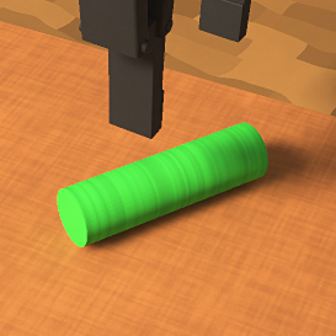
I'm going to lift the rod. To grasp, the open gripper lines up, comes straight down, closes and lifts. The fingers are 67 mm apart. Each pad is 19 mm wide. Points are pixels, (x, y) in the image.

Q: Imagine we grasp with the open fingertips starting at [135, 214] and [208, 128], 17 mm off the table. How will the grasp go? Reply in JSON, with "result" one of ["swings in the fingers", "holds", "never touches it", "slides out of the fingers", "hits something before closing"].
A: {"result": "hits something before closing"}
